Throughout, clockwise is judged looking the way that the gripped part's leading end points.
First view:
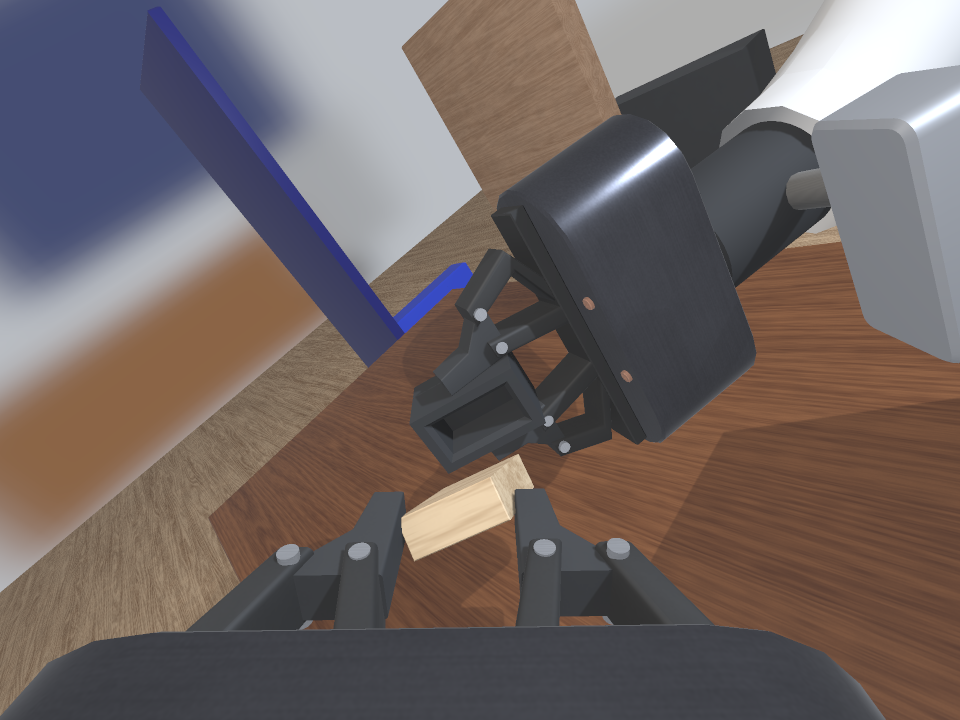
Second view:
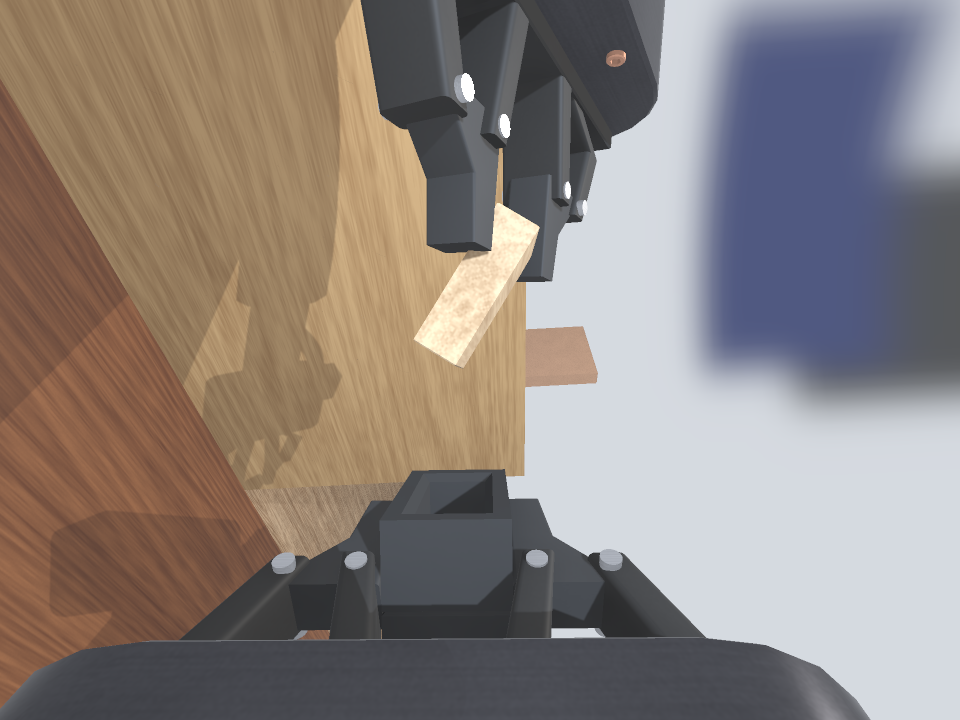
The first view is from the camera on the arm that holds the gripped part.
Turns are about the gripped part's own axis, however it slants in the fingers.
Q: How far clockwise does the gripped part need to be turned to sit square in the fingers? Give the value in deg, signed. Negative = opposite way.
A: 24.7

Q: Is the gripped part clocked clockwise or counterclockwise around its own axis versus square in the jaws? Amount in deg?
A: Counterclockwise, 24.7°
